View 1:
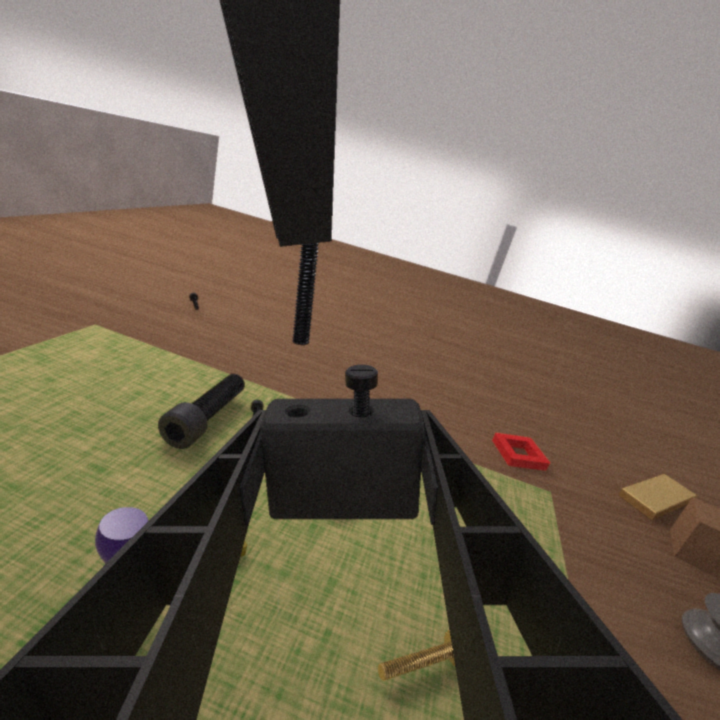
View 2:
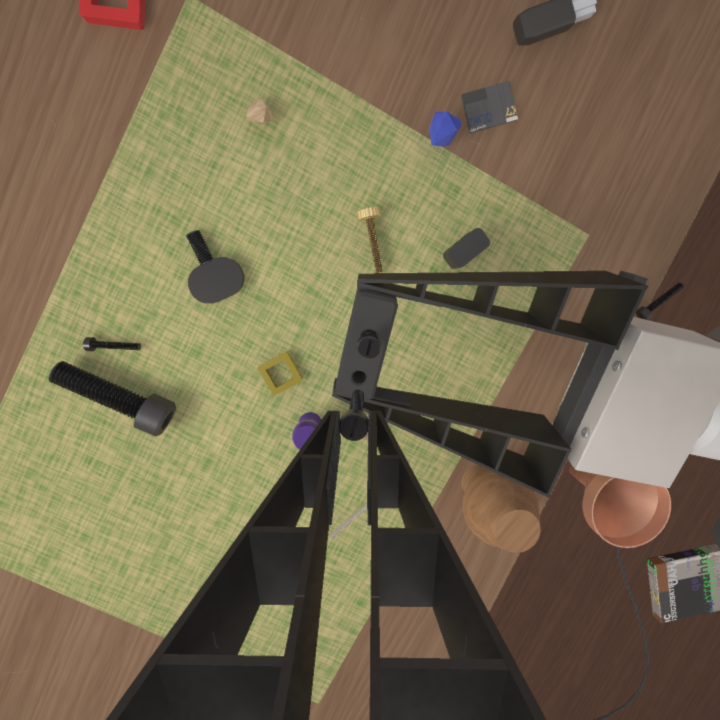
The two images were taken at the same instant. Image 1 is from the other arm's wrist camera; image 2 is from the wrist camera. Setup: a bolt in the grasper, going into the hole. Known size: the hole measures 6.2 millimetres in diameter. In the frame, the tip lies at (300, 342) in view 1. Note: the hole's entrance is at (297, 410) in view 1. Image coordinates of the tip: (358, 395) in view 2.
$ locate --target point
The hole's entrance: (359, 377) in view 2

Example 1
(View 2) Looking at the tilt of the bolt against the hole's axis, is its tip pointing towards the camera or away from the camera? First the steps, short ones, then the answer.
Tip at (358, 395)
30 mm back along its center line: (354, 422)
If it were straight, that would be at (354, 434)
The difference has a component of 11.4 px towards the camera
At about 2.68 px/mm, that's 11.4 / 2.68 = 4.3 mm
Its rear end leans asin(4.3 / 30) = 8° that way, so its tip points away from the camera
Answer: away
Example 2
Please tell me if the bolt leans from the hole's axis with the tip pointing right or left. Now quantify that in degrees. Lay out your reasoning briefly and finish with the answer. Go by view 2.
Tip at (358, 395)
30 mm back along its center line: (354, 422)
If it were straight, that would be at (354, 434)
The difference has a component of 1.6 px left
At about 3.06 px/mm, that's 1.6 / 3.06 = 0.5 mm
Its rear end leans asin(0.5 / 30) = 1° that way, so its tip points right
Answer: right, 1°
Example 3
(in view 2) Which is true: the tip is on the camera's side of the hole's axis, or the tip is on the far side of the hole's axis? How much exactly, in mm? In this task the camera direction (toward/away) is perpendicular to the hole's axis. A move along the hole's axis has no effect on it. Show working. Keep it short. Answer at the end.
View 2: tip at (358, 395), hole at (359, 377)
View 1: tip at (300, 342), hole at (297, 410)
Let g be the gap along the axis, d the offset away from view 2's camera, and s the offset to the right in view 2
s ≈ 0.1 mm
In view 2 it looks 6.8 mm out along the axis: 0.4 g + 0.92 d = 6.8
In view 1 it looks 19.0 mm out along the axis: 0.87 g + 0.01 d - 0.49 s = 19.0
Solving: g = 21.9 mm, d = -2.1 mm
Answer: camera's side, 2.1 mm
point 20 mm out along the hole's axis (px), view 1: (293, 348)
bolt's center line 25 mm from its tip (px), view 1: (309, 252)
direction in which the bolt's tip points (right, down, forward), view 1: [-0.14, 0.93, 0.35]
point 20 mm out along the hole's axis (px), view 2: (357, 397)
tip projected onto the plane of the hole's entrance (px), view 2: (359, 373)
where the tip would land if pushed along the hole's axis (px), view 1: (304, 410)
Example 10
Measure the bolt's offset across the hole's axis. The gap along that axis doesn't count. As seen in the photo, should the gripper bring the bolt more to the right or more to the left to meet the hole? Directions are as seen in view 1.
It should bring it more to the left.
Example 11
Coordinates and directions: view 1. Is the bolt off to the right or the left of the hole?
It's off to the right.
